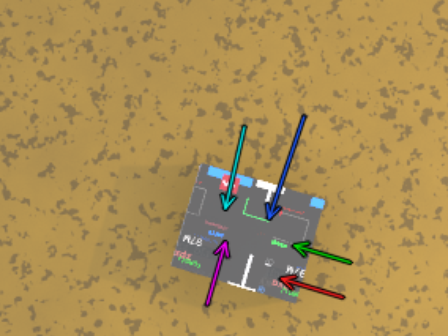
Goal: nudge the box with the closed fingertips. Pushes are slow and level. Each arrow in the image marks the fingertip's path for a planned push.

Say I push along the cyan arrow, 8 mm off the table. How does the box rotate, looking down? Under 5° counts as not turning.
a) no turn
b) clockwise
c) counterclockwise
c
